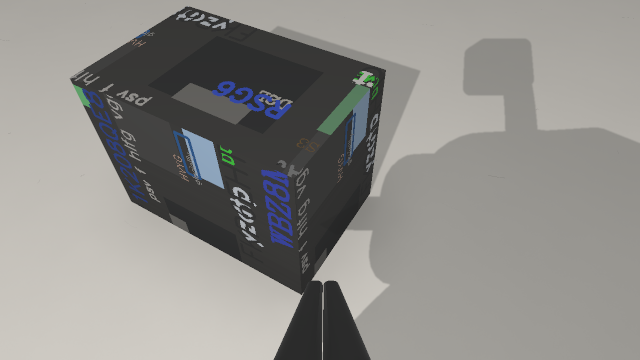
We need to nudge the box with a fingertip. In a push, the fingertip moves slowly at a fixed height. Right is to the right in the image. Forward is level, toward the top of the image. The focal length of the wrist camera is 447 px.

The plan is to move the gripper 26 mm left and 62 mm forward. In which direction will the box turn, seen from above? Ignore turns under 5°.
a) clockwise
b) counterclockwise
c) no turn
b
